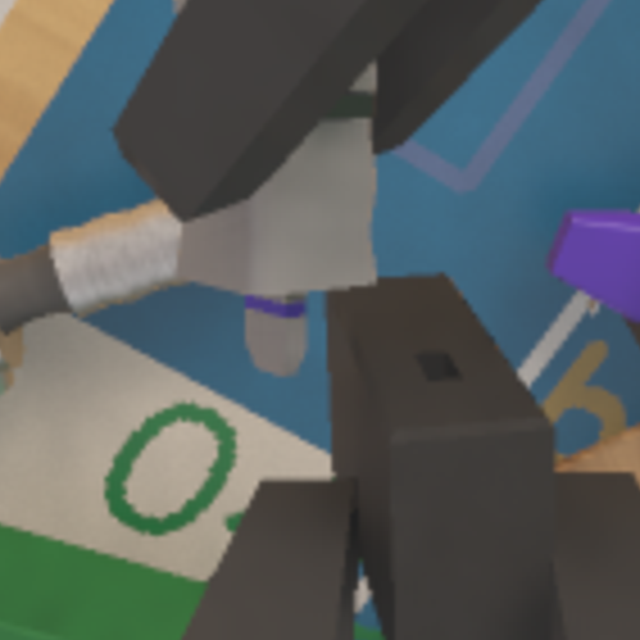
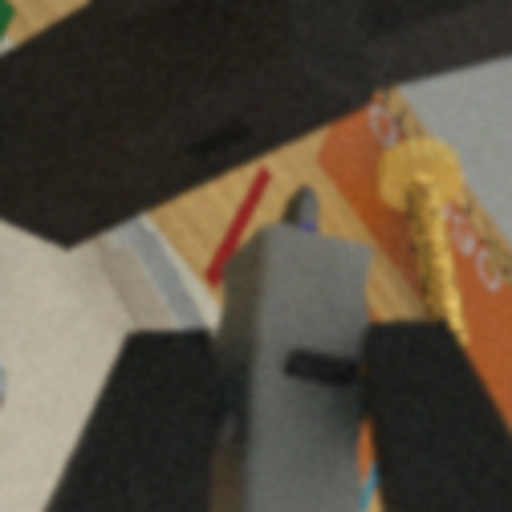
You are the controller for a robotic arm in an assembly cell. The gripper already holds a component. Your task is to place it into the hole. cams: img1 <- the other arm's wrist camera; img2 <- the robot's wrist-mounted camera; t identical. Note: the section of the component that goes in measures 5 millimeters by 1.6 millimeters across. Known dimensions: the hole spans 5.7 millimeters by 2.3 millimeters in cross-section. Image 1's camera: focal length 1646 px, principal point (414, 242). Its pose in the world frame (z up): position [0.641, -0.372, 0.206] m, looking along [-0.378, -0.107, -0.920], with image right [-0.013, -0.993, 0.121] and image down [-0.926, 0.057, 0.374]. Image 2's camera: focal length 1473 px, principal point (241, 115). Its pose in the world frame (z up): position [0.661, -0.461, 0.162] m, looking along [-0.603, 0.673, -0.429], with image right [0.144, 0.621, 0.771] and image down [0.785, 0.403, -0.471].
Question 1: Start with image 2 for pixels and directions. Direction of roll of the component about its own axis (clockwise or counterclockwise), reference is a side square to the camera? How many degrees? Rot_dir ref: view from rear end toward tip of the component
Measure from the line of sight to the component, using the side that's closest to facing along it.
Unclear from this view: somewhere between 28 degrees clockwise and 0 degrees. I'd look again from closer, or from another side.
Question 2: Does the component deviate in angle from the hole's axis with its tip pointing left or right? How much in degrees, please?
right, 7 degrees
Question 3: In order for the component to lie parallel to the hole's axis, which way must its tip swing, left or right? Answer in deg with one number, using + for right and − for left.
-7
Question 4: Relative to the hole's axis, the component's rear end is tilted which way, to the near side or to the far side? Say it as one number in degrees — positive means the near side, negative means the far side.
-2
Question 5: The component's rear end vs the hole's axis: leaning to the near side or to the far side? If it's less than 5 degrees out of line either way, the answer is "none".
none
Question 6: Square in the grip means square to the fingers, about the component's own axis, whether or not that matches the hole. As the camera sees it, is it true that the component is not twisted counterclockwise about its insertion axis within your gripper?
Yes
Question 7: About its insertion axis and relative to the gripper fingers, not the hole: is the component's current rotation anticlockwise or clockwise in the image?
clockwise
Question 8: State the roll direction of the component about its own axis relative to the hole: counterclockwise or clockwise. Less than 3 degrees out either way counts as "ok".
counterclockwise
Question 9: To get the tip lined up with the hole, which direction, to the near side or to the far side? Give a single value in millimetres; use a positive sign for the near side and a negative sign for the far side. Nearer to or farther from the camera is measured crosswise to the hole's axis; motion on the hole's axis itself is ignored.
8
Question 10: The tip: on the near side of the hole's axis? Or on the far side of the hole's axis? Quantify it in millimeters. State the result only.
far side, 8 mm
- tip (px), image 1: (275, 371)
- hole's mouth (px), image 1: (437, 365)
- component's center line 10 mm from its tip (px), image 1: (274, 216)
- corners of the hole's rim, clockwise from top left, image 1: (413, 353), (446, 350), (463, 378), (427, 381)
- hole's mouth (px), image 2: (219, 140)
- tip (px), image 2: (300, 193)
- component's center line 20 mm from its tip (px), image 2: (283, 428)
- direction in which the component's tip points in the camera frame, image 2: [0.08, -0.86, 0.51]
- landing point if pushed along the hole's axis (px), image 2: (299, 190)
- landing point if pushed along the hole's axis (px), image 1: (276, 376)
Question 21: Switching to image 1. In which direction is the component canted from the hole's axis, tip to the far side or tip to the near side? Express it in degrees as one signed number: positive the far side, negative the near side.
-7
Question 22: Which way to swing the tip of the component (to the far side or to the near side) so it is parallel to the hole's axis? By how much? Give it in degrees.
far side, 7 degrees
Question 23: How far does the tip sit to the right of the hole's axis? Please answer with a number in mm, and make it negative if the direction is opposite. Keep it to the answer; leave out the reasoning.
-10
